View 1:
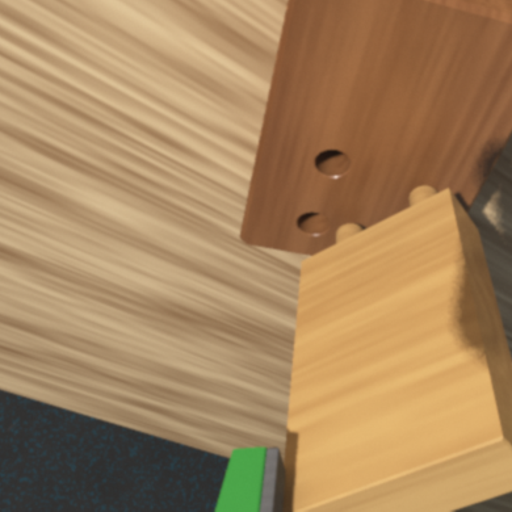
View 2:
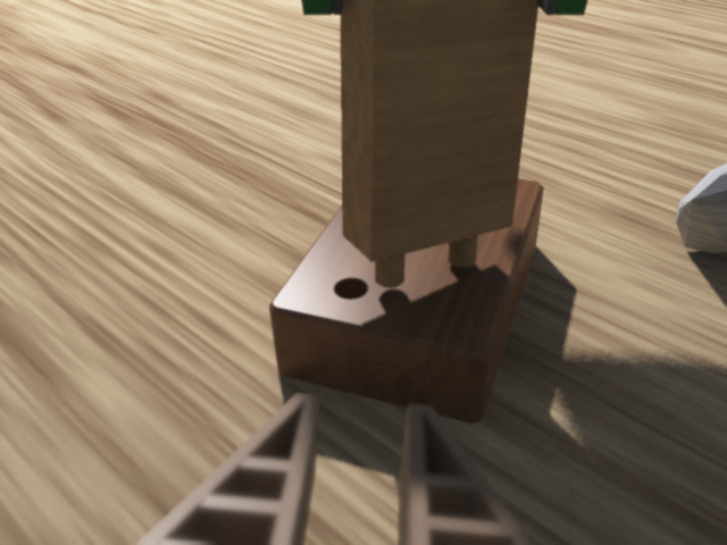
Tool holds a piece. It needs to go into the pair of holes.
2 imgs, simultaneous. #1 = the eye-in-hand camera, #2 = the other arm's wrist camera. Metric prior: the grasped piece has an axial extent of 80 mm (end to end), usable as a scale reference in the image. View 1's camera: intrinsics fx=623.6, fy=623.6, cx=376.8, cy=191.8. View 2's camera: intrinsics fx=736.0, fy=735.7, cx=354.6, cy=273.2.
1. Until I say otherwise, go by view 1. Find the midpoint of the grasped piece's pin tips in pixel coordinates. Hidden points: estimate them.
(386, 215)
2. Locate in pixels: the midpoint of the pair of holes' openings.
(322, 195)
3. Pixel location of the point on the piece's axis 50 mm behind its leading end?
(397, 361)
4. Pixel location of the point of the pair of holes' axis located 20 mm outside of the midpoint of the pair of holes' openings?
(318, 250)
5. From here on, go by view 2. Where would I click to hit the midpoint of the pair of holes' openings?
(365, 264)
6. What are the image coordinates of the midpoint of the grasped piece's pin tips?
(426, 271)
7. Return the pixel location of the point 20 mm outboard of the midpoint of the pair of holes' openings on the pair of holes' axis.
(363, 205)
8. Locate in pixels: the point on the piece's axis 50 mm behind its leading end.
(435, 96)
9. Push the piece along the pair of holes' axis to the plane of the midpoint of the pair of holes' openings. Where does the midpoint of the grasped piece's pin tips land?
(426, 277)
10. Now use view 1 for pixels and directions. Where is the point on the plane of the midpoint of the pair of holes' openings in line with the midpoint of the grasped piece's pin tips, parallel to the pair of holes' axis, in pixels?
(386, 209)
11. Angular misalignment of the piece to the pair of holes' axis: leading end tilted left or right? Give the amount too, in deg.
Left, 1°
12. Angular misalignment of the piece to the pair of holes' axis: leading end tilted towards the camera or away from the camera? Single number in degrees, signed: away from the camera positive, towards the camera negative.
7
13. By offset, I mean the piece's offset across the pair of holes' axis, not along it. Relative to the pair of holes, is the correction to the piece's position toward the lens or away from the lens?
Toward the lens
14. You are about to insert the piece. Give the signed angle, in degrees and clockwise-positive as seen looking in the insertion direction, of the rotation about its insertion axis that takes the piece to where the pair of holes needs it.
-42°
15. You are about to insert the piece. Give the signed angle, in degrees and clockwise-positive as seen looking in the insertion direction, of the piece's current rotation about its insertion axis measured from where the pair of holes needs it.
+42°
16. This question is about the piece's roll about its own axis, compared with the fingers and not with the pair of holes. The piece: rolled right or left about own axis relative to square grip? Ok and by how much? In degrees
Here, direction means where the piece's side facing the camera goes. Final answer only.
Left, 28°
